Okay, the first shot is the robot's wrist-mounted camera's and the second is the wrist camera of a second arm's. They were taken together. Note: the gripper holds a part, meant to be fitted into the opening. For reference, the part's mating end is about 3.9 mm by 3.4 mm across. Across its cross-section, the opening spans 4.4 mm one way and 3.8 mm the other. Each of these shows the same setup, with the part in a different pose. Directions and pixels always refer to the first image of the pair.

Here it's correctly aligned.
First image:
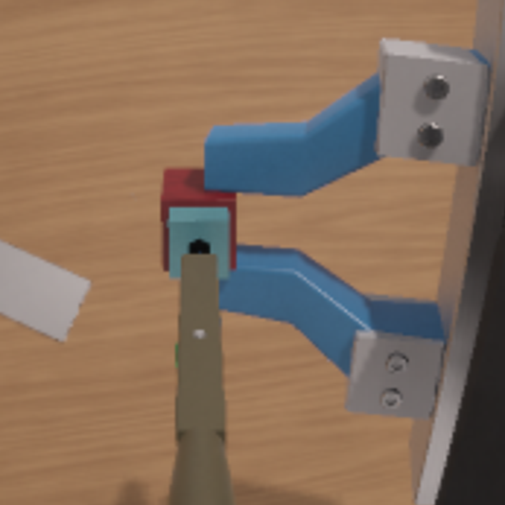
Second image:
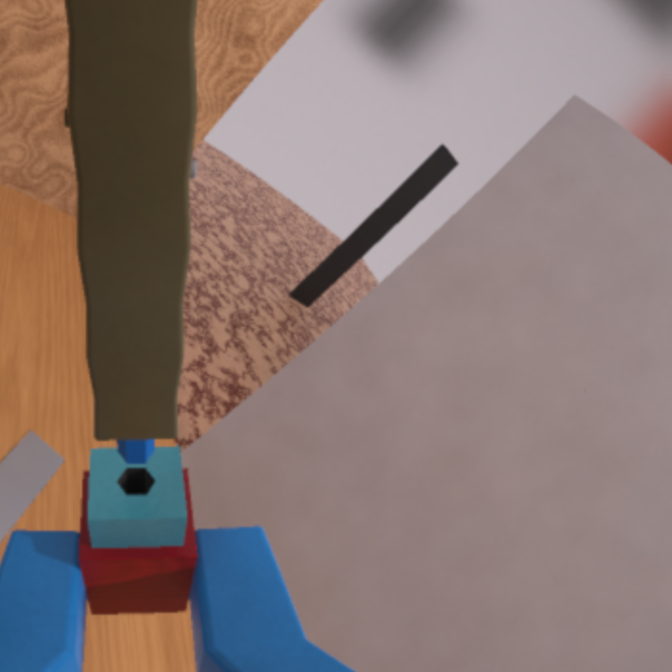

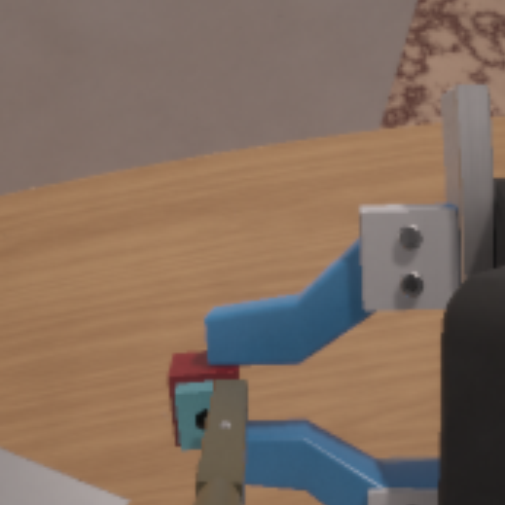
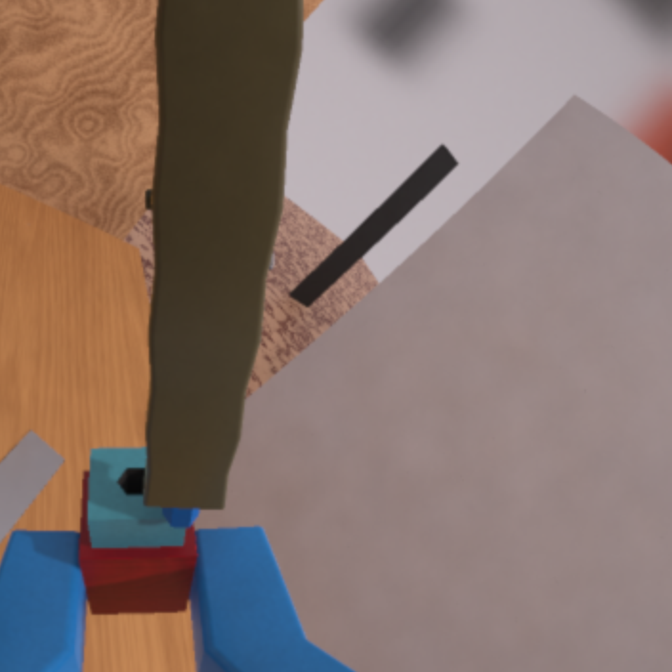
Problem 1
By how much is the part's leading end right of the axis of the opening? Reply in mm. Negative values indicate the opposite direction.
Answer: 4.3
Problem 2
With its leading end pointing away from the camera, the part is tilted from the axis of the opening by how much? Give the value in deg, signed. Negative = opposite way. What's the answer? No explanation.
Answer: 1
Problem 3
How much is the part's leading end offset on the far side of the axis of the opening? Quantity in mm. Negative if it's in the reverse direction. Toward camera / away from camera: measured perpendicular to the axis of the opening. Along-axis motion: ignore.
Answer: -5.0
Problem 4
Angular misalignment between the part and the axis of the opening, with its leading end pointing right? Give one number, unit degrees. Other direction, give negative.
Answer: 2
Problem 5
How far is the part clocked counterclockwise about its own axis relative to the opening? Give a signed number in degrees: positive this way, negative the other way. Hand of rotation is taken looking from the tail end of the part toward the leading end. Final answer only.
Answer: -6
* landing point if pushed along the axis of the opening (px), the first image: (231, 393)
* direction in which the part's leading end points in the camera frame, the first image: [0.05, -0.27, 0.96]

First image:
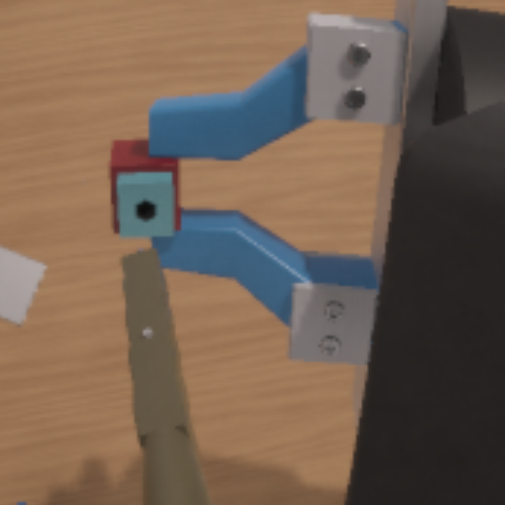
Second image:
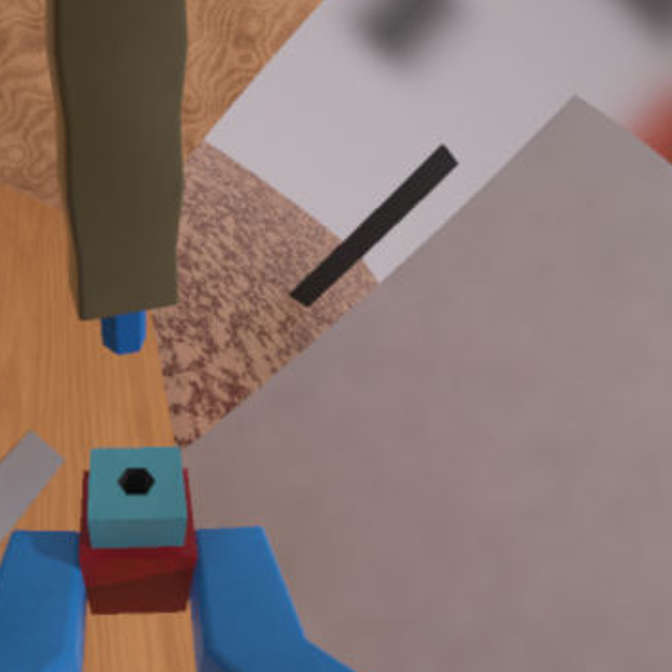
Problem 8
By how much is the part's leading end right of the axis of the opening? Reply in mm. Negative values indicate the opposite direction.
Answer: -0.7
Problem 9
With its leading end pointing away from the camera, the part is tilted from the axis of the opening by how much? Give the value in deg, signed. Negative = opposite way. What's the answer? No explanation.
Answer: 0
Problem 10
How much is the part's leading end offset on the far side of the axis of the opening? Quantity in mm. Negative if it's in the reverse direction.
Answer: 0.9
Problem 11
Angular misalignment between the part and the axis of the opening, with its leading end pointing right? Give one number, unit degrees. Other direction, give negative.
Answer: -3
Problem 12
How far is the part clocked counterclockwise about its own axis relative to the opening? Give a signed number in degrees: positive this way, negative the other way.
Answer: 13
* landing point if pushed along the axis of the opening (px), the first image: (142, 215)
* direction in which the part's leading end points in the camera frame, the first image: [-0.14, -0.57, 0.81]

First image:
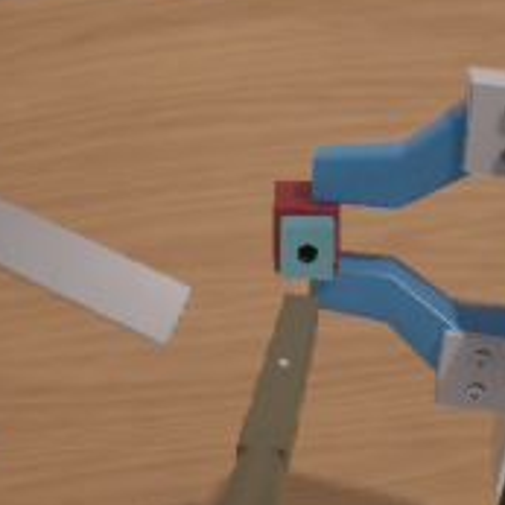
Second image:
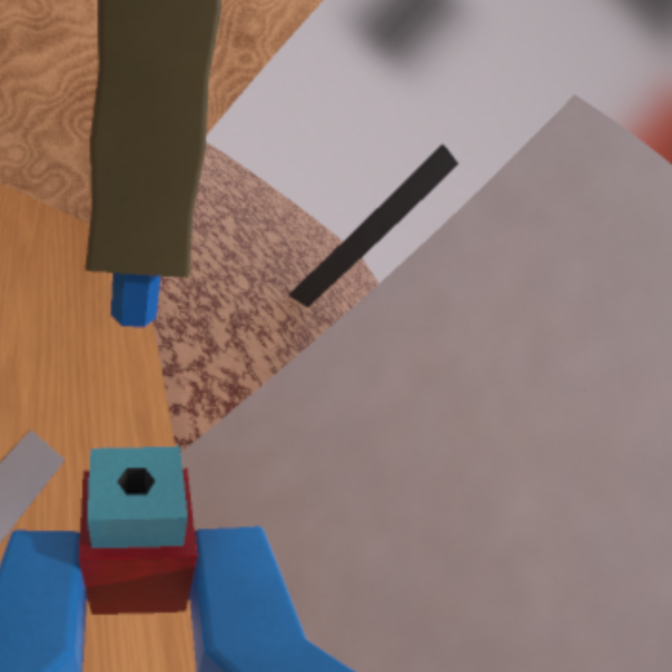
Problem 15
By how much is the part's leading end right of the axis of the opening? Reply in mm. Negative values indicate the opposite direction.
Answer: -1.1
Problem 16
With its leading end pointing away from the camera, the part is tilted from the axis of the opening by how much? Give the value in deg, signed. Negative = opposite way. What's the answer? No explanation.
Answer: 5
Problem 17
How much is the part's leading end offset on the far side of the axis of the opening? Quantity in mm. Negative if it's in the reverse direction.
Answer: 0.0
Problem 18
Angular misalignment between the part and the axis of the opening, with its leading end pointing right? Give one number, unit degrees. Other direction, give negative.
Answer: 6
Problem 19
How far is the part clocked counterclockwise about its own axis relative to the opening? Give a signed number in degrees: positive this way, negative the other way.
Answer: -2
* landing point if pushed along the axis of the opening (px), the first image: (301, 254)
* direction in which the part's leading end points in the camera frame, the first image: [0.20, -0.47, 0.86]

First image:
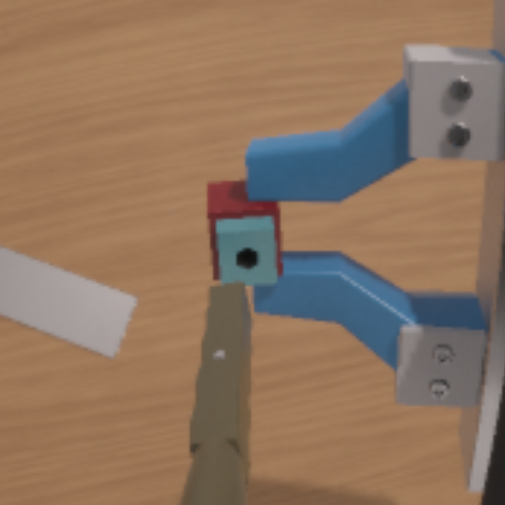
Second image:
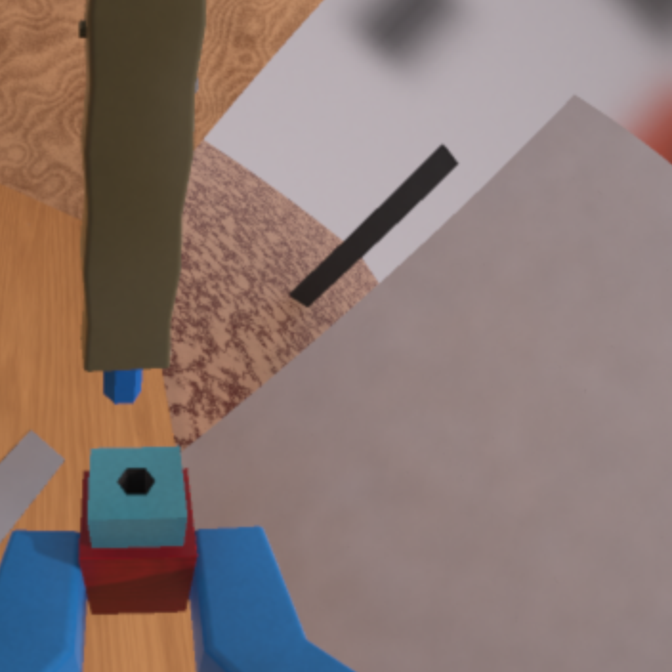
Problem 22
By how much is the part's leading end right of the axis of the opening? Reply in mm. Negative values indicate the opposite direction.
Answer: -3.1
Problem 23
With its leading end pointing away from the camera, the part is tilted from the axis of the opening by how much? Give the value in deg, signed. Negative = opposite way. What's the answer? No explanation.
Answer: 4
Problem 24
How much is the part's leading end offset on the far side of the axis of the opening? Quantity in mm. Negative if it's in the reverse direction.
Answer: 1.3
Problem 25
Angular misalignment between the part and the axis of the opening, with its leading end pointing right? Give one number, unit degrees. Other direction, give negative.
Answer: 3
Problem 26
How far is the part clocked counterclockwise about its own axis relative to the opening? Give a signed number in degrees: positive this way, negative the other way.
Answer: 7
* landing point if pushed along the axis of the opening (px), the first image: (230, 266)
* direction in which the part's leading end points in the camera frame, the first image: [0.05, -0.50, 0.86]
